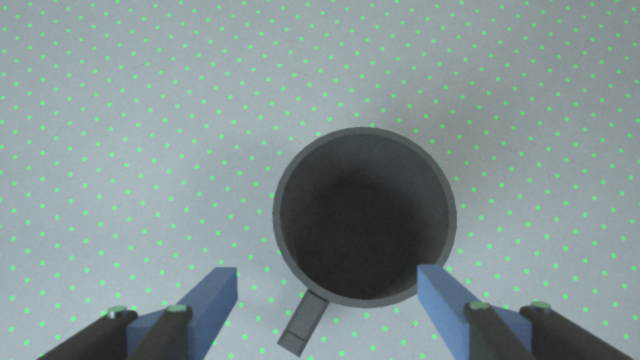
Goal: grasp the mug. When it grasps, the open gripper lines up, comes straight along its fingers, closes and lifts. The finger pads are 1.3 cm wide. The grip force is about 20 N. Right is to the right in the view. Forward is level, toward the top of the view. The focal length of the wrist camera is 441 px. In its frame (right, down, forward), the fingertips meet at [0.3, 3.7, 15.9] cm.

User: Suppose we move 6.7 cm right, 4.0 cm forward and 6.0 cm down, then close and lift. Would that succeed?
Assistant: Yes.

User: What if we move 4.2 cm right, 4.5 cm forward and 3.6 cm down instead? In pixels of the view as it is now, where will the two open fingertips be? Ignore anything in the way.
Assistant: [346, 188] and [486, 186]

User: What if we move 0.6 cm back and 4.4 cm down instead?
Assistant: [255, 300] and [398, 299]

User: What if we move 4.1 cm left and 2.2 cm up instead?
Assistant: [93, 281] and [299, 278]

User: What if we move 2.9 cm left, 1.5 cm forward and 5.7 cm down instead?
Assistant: [204, 258] and [335, 256]

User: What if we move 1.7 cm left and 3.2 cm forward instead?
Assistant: [197, 197] and [367, 195]

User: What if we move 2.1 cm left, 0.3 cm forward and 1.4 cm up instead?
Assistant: [165, 273] and [360, 271]

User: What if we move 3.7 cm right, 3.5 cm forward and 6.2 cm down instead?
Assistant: [335, 219] and [461, 217]

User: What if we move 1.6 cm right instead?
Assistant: [282, 283] and [463, 281]
